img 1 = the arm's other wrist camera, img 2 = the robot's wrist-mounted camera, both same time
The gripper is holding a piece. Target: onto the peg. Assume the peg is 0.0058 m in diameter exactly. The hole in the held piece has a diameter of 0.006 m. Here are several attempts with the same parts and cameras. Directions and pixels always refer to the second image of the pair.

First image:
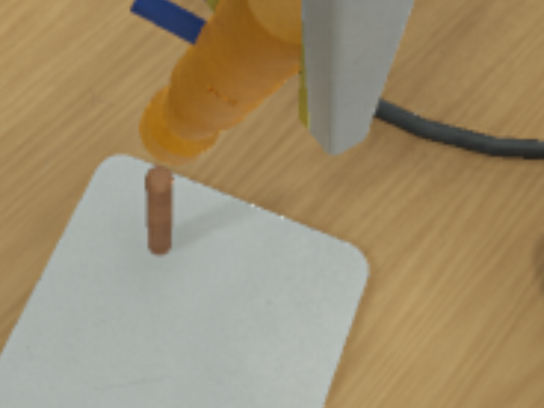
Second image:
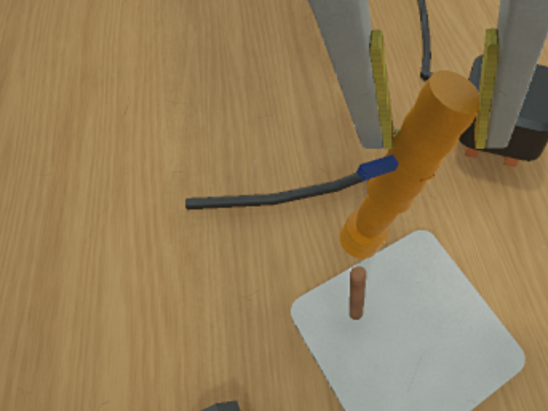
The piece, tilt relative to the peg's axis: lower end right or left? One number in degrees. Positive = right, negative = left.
-16.3
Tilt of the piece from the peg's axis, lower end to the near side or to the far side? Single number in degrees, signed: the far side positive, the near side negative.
-3.2
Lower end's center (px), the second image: [359, 240]
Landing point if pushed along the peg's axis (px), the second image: [358, 263]

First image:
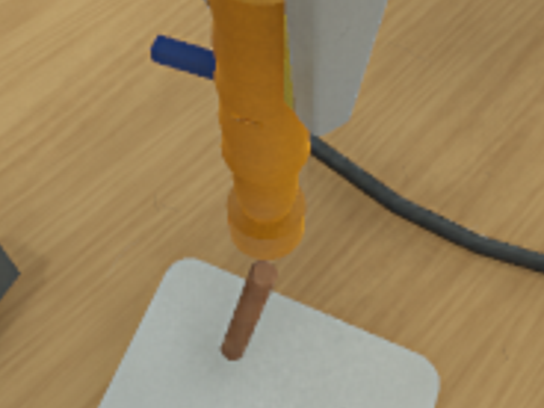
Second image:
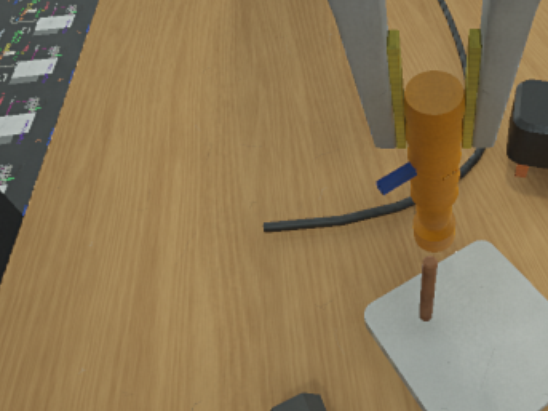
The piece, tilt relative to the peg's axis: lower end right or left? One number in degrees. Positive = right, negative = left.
2.3
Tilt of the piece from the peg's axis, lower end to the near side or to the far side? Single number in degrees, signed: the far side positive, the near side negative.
11.2
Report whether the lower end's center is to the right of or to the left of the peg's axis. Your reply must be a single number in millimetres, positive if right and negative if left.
0.7
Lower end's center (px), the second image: [434, 234]
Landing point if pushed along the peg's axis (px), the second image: [431, 272]

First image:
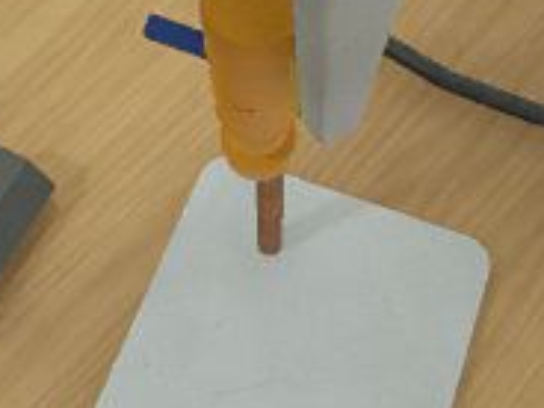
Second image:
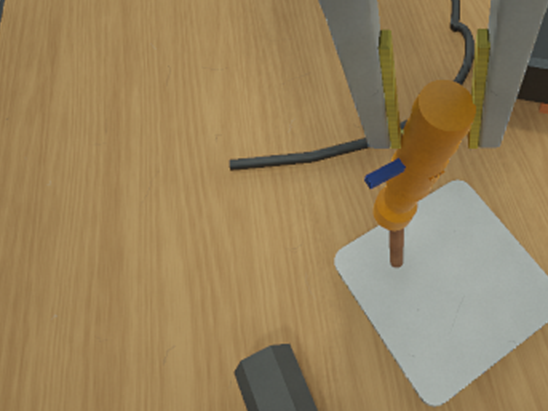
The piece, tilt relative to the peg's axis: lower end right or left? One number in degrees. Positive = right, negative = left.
-10.3
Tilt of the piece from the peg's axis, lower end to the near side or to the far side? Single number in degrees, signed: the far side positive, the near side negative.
7.1
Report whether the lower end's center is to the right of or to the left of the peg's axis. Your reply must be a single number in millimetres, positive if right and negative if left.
-1.2
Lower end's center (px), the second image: [392, 211]
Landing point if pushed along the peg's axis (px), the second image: [393, 224]
